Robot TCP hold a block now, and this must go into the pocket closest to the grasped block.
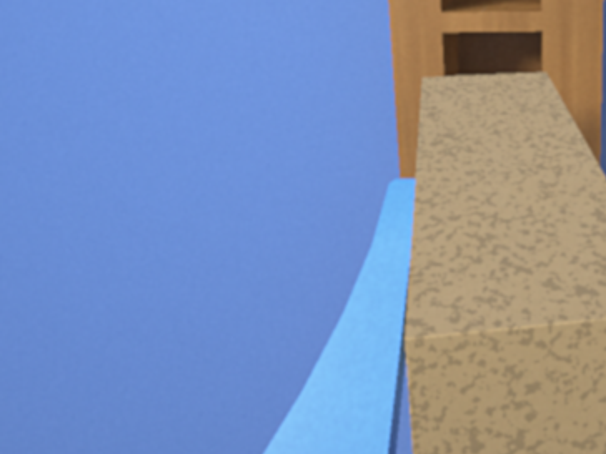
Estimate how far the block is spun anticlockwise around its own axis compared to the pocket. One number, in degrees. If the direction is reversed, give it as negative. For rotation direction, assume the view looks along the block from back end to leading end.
-0.6
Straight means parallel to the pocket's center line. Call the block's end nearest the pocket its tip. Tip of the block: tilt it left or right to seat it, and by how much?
Right by 9.0°
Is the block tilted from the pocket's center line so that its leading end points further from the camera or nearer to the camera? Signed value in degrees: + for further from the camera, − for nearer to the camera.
-1.4
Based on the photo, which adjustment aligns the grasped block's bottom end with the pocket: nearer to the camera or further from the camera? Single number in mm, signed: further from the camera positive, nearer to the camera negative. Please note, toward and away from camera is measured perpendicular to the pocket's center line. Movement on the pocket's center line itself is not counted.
0
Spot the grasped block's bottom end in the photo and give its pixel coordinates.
(486, 132)
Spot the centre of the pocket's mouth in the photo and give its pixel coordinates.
(493, 80)
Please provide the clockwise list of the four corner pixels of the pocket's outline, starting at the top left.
(441, 32), (542, 31), (543, 126), (446, 127)
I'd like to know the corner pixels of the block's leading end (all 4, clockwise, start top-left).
(422, 77), (546, 72), (545, 182), (427, 190)
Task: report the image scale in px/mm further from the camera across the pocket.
4.0
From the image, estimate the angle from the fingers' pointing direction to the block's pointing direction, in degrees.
38.8 deg
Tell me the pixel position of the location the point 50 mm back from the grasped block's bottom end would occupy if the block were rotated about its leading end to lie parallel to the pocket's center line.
(453, 292)
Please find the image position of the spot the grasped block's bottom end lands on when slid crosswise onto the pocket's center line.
(481, 130)
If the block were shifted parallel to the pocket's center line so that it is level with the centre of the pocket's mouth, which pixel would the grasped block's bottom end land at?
(496, 81)
